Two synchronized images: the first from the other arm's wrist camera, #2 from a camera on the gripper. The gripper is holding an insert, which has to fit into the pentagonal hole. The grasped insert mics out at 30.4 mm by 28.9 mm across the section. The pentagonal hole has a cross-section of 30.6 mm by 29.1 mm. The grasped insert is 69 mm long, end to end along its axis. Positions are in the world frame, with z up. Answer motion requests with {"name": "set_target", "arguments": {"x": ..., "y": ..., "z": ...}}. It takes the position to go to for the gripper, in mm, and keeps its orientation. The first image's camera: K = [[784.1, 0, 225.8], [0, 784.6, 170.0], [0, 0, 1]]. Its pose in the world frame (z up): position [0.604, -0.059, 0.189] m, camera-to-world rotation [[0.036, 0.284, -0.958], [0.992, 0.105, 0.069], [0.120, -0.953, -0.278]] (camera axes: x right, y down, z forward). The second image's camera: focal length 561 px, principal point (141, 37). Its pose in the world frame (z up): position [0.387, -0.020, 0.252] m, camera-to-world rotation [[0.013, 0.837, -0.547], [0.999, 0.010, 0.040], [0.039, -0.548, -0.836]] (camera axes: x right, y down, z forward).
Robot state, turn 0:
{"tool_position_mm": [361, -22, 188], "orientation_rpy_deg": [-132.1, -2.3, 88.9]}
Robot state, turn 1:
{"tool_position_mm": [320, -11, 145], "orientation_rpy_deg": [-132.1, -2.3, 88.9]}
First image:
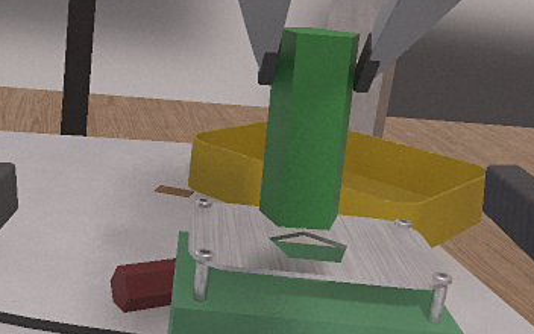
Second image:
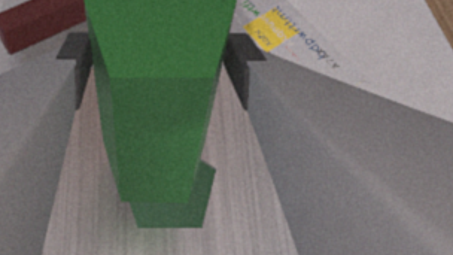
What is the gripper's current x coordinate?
320 mm
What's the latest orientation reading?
[-132.1, -2.3, 88.9]
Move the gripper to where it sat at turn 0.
{"name": "set_target", "arguments": {"x": 361, "y": -22, "z": 188}}
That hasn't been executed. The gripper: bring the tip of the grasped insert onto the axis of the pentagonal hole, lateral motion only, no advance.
{"name": "set_target", "arguments": {"x": 324, "y": -6, "z": 145}}
